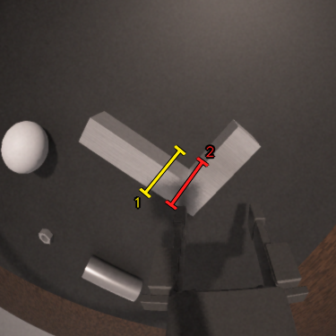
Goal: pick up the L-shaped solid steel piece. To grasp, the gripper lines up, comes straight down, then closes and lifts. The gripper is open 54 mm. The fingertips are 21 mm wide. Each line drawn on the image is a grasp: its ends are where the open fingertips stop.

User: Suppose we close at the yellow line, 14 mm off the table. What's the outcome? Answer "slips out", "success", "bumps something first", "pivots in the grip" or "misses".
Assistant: success
